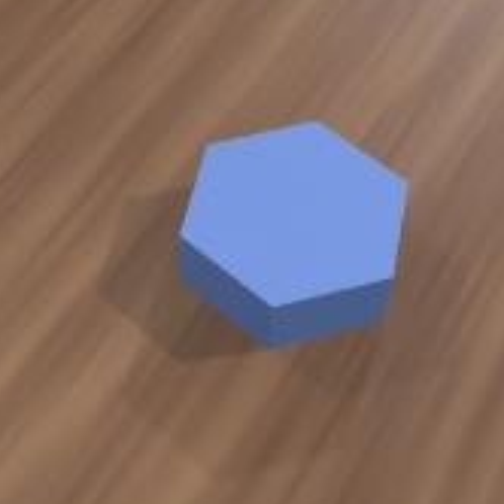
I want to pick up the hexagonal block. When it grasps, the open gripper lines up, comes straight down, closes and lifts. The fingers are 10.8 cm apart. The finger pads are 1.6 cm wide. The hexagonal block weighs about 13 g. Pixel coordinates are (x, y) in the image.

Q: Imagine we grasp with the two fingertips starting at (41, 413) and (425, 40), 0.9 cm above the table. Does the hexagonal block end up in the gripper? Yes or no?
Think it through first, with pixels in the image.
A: Way in: clear.
The fingers overlap it by 0.4 cm from their tips.
Width at the pads: 3.6 cm
Once gripped, the pads press on it head-on.
Weight: about 13 g
Center of mass: (293, 230), 0.7 cm horizontally from the middle of where it's gripped
The pads can hold that.
Answer: Yes
